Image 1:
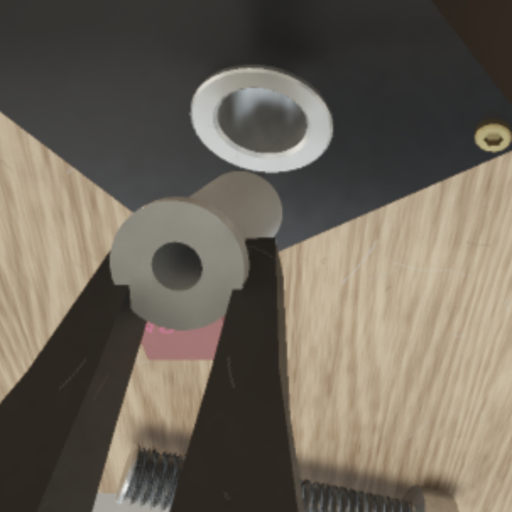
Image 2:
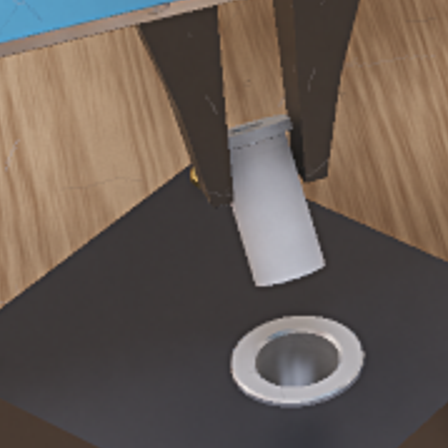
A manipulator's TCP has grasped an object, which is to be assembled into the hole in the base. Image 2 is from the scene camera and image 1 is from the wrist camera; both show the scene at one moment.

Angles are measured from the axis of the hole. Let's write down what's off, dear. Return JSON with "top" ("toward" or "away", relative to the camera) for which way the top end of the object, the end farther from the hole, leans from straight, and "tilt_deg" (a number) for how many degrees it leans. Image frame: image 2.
{"top": "away", "tilt_deg": 32}

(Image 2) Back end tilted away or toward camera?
away

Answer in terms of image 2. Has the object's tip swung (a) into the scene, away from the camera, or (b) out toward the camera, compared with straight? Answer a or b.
b

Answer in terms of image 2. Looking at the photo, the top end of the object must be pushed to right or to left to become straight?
right
